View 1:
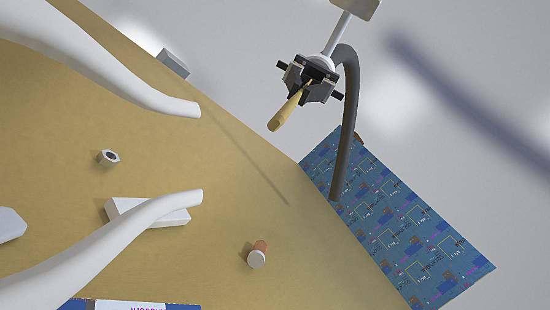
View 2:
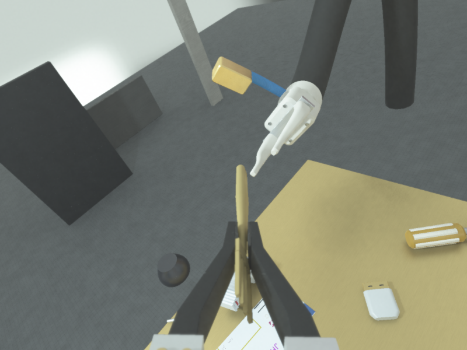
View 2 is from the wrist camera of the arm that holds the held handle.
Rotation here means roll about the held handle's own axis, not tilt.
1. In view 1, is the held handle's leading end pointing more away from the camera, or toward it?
toward
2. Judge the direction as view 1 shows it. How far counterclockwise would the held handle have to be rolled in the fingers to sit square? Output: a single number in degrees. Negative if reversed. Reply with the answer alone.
19.4
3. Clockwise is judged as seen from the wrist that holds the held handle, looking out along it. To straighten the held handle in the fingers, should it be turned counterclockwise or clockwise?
clockwise
